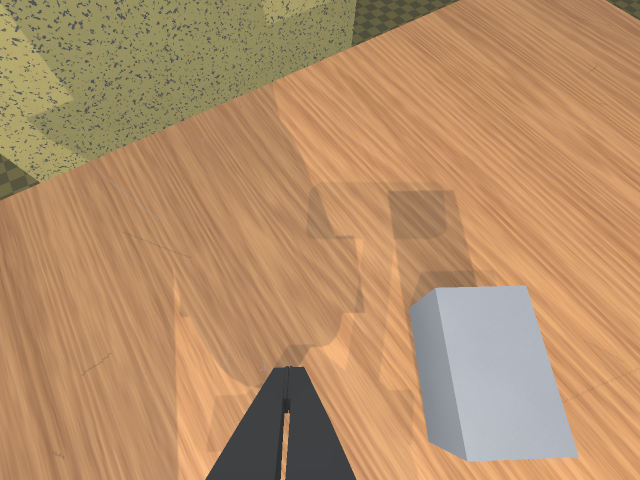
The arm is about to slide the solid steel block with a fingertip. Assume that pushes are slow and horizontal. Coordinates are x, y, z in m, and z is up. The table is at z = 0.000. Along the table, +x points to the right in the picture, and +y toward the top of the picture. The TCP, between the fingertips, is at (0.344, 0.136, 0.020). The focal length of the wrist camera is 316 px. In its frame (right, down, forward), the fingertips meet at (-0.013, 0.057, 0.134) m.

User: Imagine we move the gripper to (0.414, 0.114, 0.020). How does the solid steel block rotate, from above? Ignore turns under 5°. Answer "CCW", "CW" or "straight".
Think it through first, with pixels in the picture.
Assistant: The push goes from (289, 373) to (461, 431).
In the picture, it goes mostly right.
The center of mass is at (475, 366).
The push's line passes below the center of mass.
Pushing right, below the center of mass, turns it counterclockwise.
Answer: CCW
